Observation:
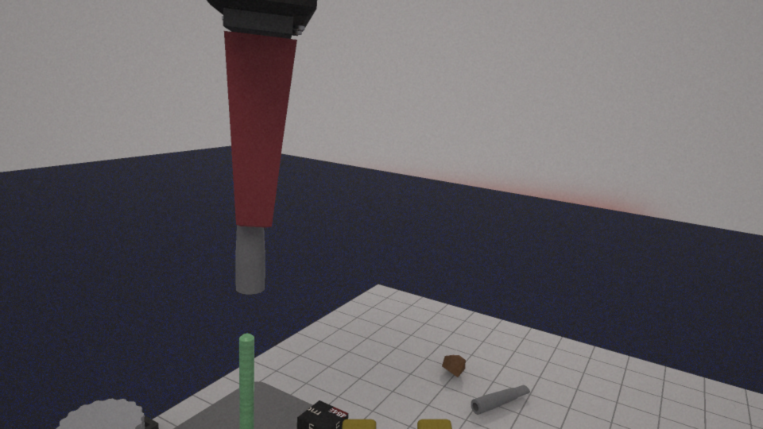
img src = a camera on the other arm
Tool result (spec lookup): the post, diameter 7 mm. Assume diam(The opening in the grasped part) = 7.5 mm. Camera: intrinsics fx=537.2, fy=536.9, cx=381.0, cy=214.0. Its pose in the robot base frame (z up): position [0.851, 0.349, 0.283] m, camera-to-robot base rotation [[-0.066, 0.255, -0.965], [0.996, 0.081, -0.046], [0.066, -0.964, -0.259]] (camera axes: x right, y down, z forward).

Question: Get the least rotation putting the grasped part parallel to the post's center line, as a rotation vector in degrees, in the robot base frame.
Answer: [0, 0, 0]

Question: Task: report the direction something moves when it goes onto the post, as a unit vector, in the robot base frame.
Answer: [0.00, 0.00, -1.00]

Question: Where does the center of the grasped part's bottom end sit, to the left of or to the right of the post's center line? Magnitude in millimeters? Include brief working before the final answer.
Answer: Bottom at (250, 289), post at (246, 335)
Gap along the axis ≈ 23.7 mm
Pushed straight on, it lands at (250, 335)
Its miss has a component of 3.4 px right
Scale that way ≈ 2.17 px/mm
Offset = 3.4 / 2.17 = 1.6 mm
So: Right, 1.6 mm

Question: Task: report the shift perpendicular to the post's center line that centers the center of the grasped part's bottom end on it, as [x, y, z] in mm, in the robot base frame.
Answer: [0.6, -1.5, 0.0]

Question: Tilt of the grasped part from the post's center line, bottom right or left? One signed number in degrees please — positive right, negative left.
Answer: 0

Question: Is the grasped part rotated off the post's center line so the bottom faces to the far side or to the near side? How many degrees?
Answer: 0°

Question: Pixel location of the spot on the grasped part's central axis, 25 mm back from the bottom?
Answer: (250, 237)

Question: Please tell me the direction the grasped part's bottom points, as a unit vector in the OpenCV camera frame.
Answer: [-0.06, 0.96, 0.26]

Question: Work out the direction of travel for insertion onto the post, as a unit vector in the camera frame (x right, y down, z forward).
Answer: [-0.07, 0.96, 0.26]

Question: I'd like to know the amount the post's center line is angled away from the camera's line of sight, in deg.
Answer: 62°

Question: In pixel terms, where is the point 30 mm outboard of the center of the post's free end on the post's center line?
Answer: (246, 276)

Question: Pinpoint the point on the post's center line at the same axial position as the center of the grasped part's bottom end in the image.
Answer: (246, 289)
